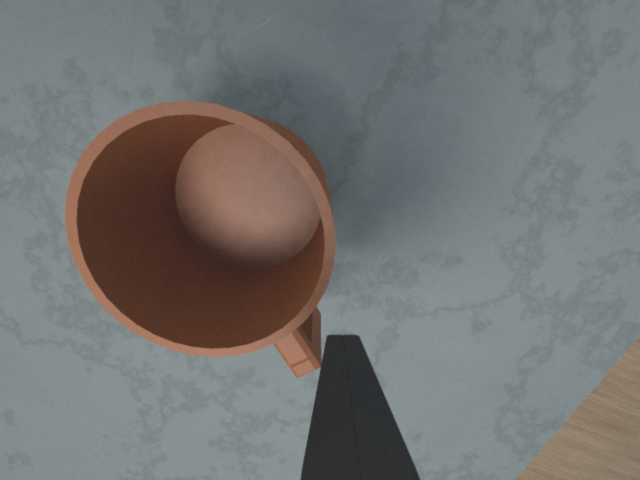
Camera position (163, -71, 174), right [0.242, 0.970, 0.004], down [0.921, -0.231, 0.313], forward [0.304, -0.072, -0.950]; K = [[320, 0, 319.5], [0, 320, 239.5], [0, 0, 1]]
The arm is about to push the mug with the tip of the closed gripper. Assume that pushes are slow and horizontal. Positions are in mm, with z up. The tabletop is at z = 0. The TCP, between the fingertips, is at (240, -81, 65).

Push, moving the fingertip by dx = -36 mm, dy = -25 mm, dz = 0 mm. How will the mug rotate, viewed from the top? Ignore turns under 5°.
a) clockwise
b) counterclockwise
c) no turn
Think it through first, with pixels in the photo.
The push goes from (342, 339) to (254, 272).
In the photo, it goes mostly left.
The center of mass is at (243, 223). Projected to the push's height, it's at (222, 248).
The push's line passes through the center of mass.
Pushing left, through the center of mass, slides it with almost no turn.
Answer: c

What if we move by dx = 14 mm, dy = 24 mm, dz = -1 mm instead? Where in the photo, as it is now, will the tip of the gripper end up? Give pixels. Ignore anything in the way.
(407, 355)

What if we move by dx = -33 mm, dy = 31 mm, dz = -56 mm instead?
(379, 210)
